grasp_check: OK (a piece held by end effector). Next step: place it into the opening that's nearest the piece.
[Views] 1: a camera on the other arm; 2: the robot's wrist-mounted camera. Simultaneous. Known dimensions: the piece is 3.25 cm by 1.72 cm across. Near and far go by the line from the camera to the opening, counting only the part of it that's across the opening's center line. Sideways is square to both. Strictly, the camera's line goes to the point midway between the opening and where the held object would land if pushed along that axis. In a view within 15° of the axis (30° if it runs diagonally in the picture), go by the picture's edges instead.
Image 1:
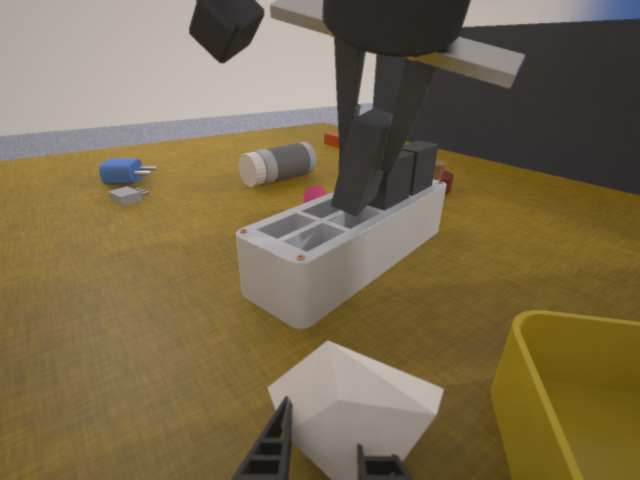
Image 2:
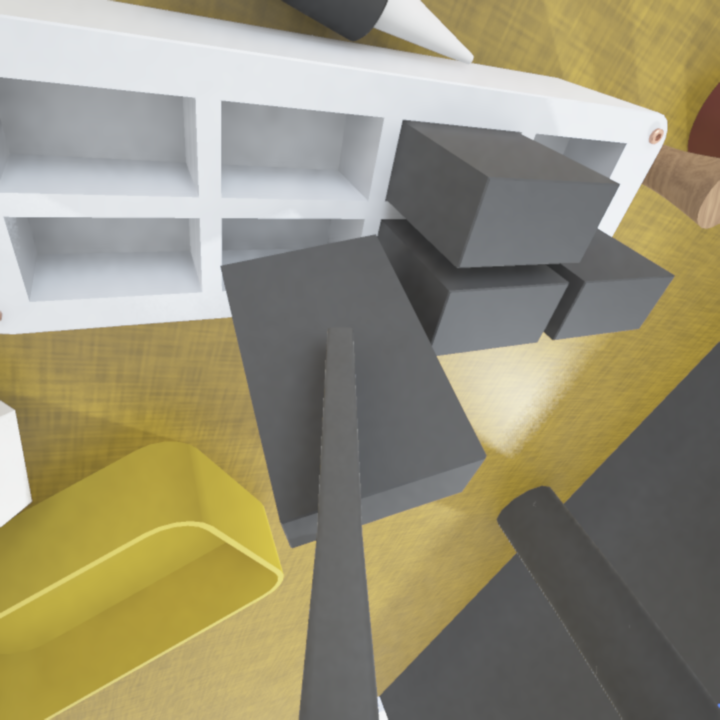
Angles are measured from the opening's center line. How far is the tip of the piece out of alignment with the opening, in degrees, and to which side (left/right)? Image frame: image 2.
8 degrees, right
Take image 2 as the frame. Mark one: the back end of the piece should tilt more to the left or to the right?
right
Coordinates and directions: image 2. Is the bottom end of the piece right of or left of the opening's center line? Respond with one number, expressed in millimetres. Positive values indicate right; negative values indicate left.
-1
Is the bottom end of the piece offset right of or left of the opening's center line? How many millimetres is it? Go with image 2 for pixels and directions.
Left, 1 mm
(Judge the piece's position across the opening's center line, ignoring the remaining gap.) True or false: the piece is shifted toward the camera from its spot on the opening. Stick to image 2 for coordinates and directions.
True
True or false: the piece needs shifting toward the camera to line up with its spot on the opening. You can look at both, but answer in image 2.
False
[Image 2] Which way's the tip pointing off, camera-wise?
Toward the camera.
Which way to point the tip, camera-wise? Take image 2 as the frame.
Away from the camera.
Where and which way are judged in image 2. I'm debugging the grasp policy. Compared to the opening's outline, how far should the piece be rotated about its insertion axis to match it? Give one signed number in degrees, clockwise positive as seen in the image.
14°
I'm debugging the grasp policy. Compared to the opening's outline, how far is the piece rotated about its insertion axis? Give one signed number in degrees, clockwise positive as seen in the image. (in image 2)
-14°
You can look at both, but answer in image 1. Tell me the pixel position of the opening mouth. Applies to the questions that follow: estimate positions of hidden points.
[354, 216]
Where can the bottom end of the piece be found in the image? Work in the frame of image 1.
[354, 201]
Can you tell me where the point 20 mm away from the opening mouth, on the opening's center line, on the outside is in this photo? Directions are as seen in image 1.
[356, 186]
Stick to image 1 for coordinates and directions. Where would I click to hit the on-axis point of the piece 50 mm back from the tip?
[376, 121]
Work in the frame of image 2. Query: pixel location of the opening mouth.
[294, 254]
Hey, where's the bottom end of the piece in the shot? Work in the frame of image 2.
[302, 277]
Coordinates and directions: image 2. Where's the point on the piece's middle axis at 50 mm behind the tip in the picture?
[380, 494]
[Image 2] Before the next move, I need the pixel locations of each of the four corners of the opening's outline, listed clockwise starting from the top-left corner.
[221, 218], [364, 218], [352, 284], [221, 291]
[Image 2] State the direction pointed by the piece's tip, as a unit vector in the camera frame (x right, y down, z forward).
[-0.32, -0.80, 0.51]
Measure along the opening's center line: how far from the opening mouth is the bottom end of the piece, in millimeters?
11 mm
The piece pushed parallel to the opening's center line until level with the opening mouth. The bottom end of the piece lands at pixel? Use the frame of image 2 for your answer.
[289, 254]
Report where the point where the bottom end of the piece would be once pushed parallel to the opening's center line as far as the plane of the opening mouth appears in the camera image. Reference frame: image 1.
[353, 217]
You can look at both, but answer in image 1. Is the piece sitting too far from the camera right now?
No
